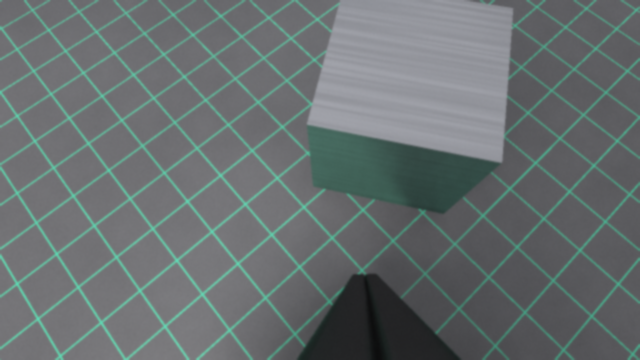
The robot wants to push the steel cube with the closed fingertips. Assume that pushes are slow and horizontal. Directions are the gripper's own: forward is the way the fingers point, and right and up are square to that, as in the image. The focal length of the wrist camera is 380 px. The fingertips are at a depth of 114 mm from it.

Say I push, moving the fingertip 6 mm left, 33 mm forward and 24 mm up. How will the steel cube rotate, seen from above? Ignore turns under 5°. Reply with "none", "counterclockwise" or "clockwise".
clockwise

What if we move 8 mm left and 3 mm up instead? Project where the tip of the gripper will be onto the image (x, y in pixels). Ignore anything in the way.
(336, 275)

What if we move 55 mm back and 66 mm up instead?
(463, 256)

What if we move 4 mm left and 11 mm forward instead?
(348, 254)

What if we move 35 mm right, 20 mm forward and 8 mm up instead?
(464, 216)

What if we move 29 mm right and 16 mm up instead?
(470, 241)
